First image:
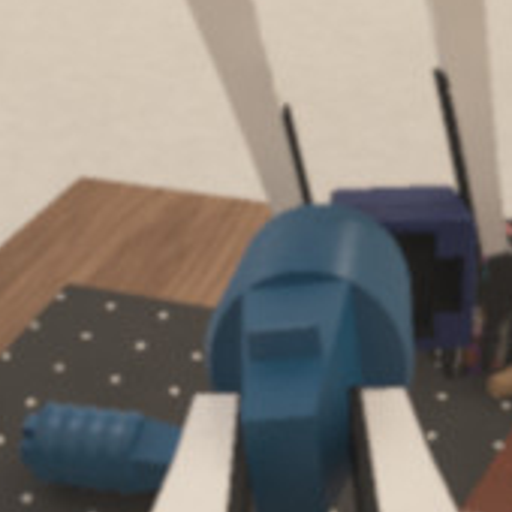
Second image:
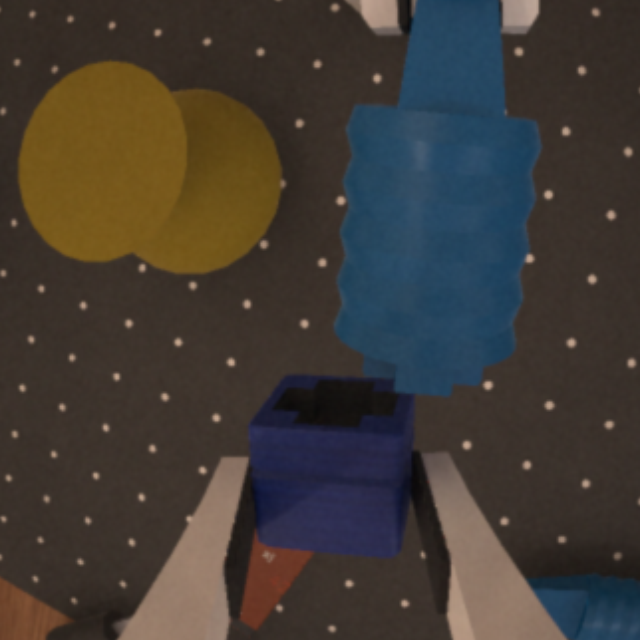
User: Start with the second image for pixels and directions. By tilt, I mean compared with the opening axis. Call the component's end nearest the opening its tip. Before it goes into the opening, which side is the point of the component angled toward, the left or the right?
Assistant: It's angled toward the left.
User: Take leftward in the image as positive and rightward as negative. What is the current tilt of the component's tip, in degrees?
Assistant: 5°
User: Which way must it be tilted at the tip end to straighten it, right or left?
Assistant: right
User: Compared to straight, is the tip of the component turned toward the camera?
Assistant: No
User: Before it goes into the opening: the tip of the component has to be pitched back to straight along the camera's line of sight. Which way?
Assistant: Toward the lens
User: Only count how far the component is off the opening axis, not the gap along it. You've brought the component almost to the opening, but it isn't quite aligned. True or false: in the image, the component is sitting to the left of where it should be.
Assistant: False
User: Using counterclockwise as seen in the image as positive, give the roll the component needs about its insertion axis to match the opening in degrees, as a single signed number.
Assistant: -6
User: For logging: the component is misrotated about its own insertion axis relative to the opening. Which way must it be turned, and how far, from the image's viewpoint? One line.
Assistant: clockwise 6 degrees
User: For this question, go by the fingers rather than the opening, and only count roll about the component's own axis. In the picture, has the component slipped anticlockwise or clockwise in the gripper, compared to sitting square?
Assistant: anticlockwise
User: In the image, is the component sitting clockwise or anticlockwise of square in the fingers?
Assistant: anticlockwise
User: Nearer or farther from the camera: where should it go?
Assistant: farther
